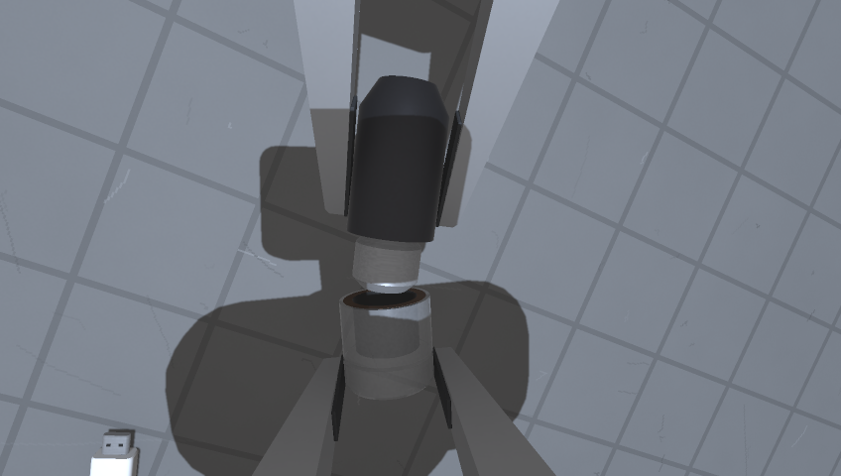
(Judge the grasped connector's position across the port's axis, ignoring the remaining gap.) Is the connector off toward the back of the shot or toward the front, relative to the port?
Toward the front

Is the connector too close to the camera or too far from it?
Too close

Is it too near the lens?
Yes

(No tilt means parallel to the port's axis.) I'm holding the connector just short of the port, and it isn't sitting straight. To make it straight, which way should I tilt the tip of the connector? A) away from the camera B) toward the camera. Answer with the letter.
B

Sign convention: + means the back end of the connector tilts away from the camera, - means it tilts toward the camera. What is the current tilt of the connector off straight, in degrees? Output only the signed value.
-2.0

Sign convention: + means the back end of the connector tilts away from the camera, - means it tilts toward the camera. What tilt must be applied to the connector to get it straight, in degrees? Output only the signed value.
+2.0

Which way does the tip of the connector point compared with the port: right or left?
Left

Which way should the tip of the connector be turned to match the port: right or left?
Right
